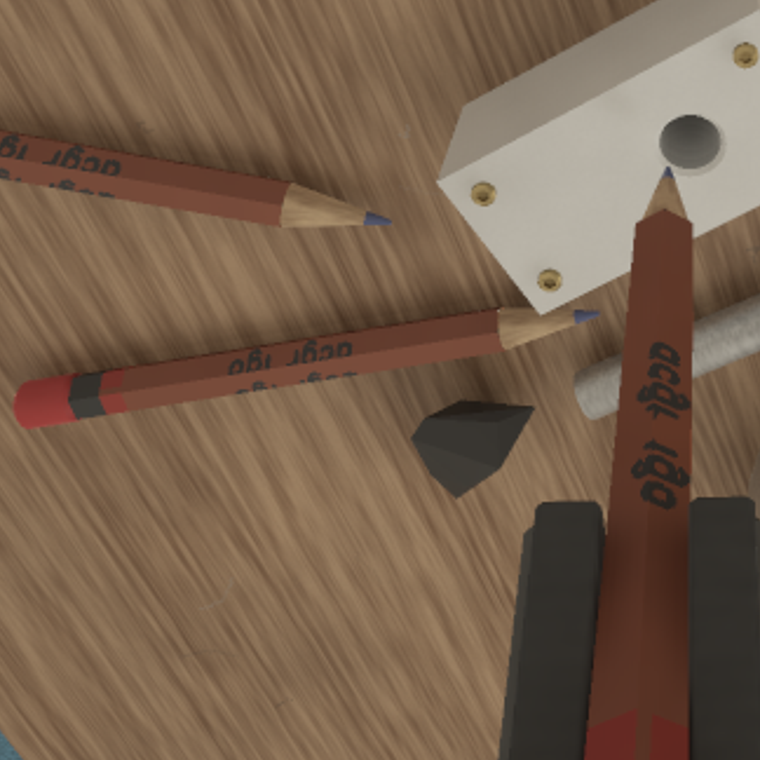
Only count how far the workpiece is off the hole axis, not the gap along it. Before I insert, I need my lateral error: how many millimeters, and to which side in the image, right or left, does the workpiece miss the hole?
3.5 mm, left
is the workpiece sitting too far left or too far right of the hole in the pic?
too far left
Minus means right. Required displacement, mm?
-3.5 mm
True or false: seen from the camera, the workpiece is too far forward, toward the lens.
True
